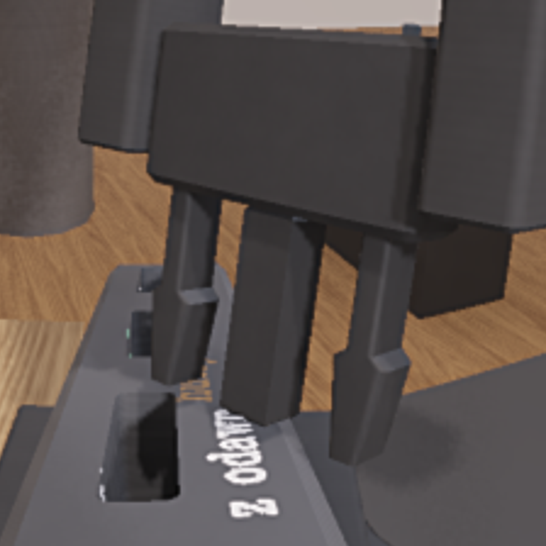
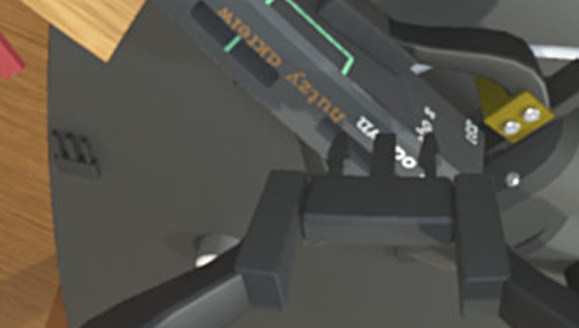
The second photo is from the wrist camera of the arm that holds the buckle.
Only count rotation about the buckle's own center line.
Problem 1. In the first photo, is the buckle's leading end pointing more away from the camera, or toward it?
away
